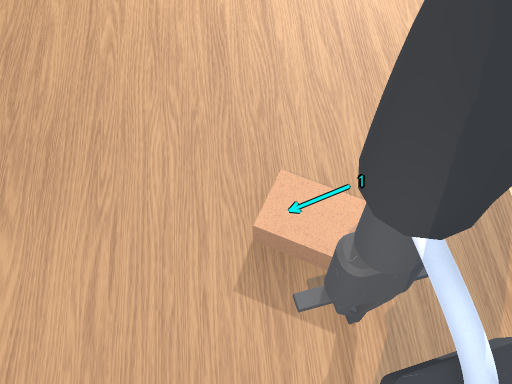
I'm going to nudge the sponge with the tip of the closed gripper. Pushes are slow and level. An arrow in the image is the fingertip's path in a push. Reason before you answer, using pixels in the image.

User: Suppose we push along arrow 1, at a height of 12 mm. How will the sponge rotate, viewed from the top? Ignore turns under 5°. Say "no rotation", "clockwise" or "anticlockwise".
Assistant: Center of mass: (318, 224)
Path: (348, 186) to (290, 210)
Looking along the push, its line passes 22 mm right of the center of mass.
Pushing on the right turns it counterclockwise.
Answer: anticlockwise
